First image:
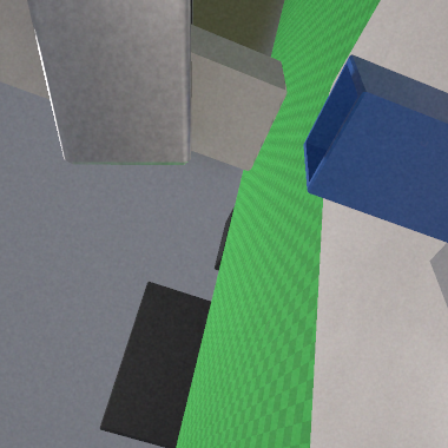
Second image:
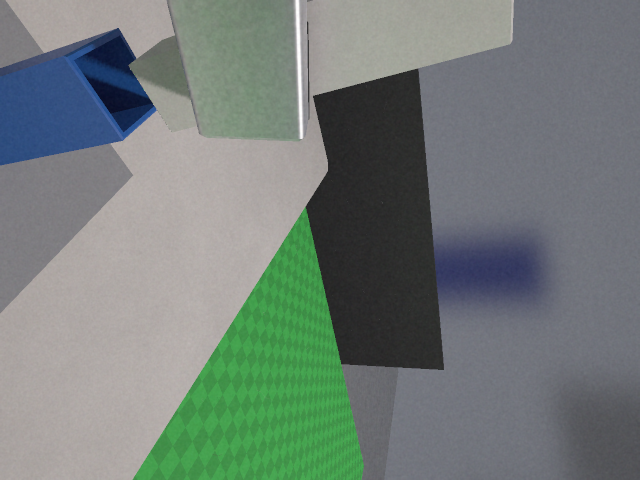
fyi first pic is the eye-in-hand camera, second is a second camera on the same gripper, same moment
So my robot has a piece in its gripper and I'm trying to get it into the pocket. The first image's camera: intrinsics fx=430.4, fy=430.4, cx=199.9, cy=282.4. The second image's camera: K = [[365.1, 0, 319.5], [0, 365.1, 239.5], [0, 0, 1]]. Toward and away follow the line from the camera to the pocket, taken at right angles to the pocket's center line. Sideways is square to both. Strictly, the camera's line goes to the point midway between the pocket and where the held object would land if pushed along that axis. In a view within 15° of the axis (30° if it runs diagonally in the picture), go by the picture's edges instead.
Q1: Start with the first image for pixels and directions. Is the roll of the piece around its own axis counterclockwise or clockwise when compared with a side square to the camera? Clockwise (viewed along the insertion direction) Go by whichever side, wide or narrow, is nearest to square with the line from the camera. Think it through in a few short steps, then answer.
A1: Across its tip, its midline runs from (250, 152) to (285, 75)
Square to the camera, that would run from (251, 156) to (283, 73)
So it's rolled about 19° clockwise
Answer: Clockwise
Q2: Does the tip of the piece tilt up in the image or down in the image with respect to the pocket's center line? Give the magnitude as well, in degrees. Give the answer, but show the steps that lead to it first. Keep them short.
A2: Tip at (266, 116)
30 mm back along its center line: (109, 55)
If it were straight, that would be at (110, 58)
The difference has a component of 1.8 px up in the image
At about 6.2 px/mm, that's 1.8 / 6.2 = 0.3 mm
Its back end leans asin(0.3 / 30) = 1° that way, so its tip points down in the image
Answer: 1 degree down
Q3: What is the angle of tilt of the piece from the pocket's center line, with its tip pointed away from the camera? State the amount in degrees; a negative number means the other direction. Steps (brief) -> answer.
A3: If it were straight, the piece would be seen about 83° from end-on
It's seen about 79° from end-on
Its back end leans 83 - 79 = 4° toward the camera, so its tip points away from the camera
Answer: 4
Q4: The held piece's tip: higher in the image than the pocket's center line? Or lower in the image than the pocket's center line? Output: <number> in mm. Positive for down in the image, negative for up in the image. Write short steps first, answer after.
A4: Tip at (266, 116), pocket at (328, 122)
Gap along the axis ≈ 10.9 mm
Pushed straight in, it lands at (320, 136)
Its miss has a component of 16.1 px down in the image
Scale that way ≈ 5.85 px/mm
Offset = 16.1 / 5.85 = 2.8 mm
Answer: 2.8
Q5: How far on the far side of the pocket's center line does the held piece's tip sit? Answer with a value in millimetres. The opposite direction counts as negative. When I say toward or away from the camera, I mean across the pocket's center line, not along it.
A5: 1.0
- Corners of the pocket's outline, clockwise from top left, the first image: (346, 63), (358, 96), (309, 182), (305, 142)
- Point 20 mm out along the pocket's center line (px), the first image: (226, 83)
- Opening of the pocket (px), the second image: (121, 83)
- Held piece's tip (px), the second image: (165, 86)
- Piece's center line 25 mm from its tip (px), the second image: (262, 56)
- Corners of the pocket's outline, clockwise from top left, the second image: (73, 60), (120, 35), (159, 101), (123, 132)
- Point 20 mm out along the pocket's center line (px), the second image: (191, 64)
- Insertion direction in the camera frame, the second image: [-0.94, 0.06, 0.34]
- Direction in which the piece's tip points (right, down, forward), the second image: [-0.94, 0.12, 0.32]
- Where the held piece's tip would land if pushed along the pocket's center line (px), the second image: (129, 95)
